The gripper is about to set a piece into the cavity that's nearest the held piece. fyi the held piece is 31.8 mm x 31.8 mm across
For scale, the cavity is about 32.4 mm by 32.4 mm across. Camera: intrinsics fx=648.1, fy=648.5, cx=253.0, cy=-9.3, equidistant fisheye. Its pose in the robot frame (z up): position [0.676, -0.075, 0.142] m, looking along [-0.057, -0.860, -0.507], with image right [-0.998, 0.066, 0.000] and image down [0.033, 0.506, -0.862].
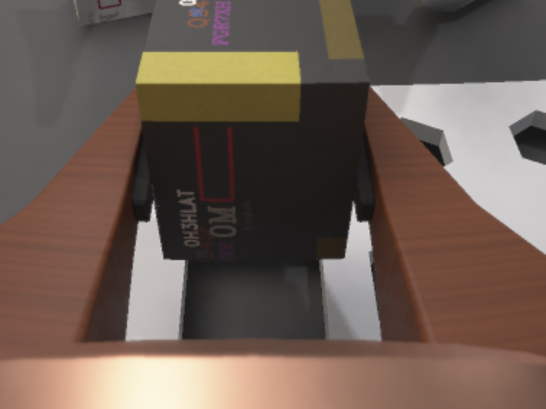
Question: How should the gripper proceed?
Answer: It's lined up and straight, so push it straight in.
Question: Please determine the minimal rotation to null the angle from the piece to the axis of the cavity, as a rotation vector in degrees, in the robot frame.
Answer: [0, 0, 0]
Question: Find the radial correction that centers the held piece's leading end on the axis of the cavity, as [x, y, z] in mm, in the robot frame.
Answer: [0.0, 0.2, 0.0]
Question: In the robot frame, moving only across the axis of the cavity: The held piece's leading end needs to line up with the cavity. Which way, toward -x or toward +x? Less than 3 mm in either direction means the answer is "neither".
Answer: neither
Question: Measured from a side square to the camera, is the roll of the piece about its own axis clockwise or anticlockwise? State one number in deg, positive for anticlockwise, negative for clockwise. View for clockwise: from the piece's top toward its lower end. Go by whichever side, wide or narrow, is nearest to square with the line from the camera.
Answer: -0.3
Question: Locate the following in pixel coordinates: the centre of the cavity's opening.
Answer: [253, 288]
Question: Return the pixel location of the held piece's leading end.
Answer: [254, 194]
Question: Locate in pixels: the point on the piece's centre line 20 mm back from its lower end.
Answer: [253, 117]
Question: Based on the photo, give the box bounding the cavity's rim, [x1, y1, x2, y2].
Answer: [177, 232, 330, 347]
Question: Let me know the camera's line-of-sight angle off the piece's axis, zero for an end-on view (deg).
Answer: 41.7
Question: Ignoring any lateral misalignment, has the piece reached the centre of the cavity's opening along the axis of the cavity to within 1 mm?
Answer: no
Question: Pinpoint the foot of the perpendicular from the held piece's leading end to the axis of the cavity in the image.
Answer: [254, 195]
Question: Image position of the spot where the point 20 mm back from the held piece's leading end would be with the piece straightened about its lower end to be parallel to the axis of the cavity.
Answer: [254, 118]
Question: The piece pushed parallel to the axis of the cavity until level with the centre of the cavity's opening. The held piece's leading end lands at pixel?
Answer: [253, 287]
